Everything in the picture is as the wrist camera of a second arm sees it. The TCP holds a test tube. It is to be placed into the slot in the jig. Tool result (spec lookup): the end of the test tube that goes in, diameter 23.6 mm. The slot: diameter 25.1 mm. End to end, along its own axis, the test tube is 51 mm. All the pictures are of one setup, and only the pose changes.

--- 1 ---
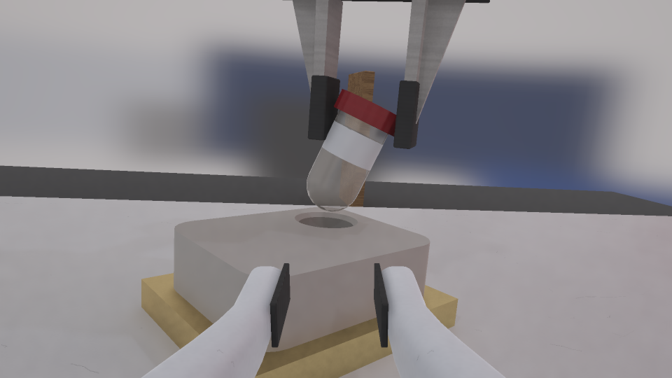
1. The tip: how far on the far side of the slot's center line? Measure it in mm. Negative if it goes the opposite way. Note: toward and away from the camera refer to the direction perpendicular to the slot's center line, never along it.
-4.5
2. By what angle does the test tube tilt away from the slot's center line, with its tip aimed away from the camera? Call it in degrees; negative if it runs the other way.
0
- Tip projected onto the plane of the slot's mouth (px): (320, 221)
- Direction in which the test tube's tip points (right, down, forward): [-0.44, 0.88, 0.16]
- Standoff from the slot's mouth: 6.4 mm

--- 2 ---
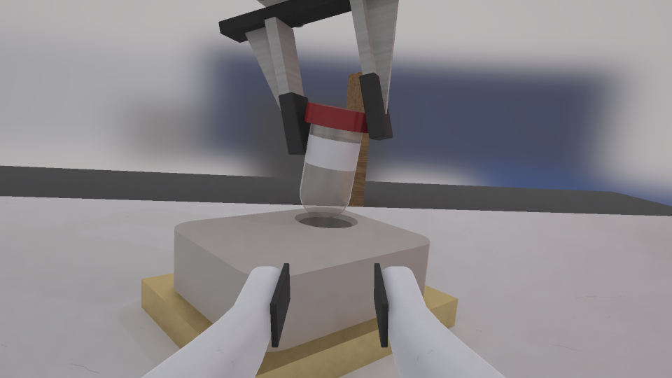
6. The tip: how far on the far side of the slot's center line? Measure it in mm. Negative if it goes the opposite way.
2.4
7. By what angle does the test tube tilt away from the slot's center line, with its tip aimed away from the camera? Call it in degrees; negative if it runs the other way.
1
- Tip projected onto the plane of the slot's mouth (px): (320, 217)
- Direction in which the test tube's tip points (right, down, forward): [-0.18, 0.96, 0.20]
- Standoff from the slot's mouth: 0.4 mm

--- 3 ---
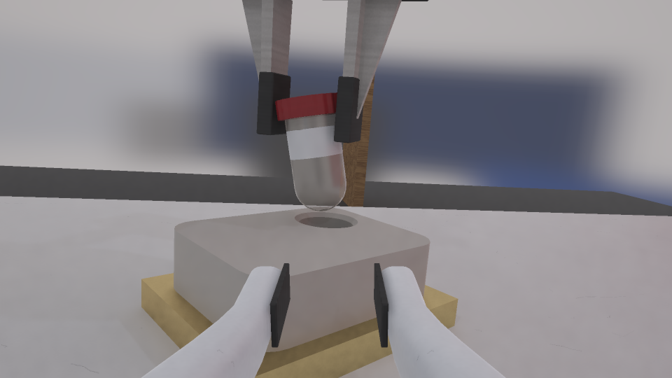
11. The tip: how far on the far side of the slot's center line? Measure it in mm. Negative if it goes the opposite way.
-1.7
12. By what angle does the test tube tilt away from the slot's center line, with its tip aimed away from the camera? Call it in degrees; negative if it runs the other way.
-3
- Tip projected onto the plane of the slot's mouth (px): (323, 220)
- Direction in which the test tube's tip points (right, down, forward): [0.13, 0.98, 0.14]
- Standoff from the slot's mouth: 4.7 mm

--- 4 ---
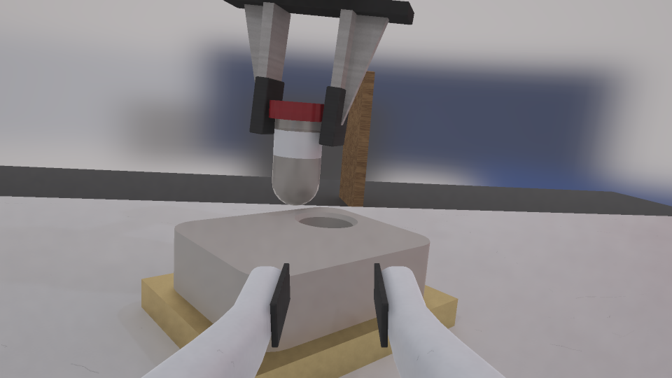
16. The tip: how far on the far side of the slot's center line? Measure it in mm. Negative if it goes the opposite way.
20.8
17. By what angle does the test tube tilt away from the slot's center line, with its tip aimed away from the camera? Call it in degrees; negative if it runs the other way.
0
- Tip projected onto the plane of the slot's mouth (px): (294, 207)
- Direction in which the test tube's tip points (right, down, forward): [-0.08, 0.98, 0.19]
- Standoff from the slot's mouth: 1.3 mm

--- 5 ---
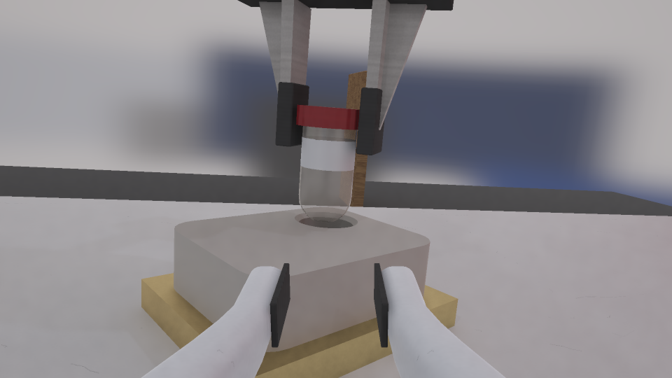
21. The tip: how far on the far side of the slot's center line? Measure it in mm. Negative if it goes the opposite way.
-4.5
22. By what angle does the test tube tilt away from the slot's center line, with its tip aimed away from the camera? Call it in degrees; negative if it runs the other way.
0
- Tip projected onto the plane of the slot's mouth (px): (323, 221)
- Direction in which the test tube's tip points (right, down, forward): [-0.08, 0.98, 0.19]
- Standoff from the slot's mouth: 0.2 mm

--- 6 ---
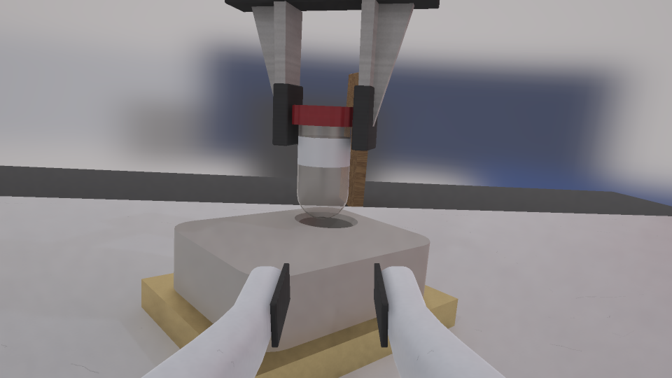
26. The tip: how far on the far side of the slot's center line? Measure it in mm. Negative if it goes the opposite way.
0.9
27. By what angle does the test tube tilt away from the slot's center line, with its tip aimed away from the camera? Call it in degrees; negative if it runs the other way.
-1
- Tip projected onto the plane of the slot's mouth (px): (321, 218)
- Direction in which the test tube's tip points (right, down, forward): [-0.04, 0.98, 0.17]
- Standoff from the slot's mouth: 0.5 mm

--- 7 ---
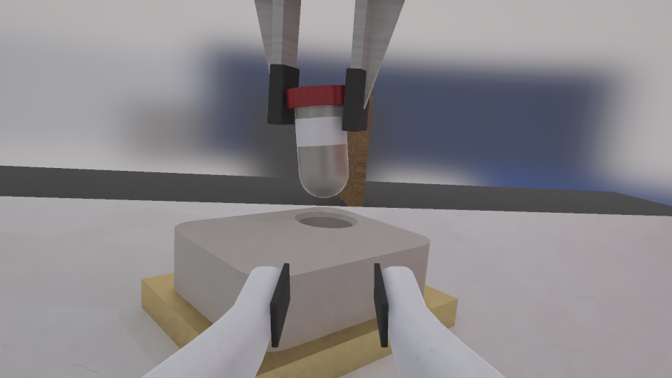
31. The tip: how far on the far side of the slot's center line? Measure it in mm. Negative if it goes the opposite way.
8.5
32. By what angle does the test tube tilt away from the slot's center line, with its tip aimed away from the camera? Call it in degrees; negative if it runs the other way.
-3
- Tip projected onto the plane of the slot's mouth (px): (324, 215)
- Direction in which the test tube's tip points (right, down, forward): [0.06, 0.99, 0.14]
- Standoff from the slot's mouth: 8.7 mm
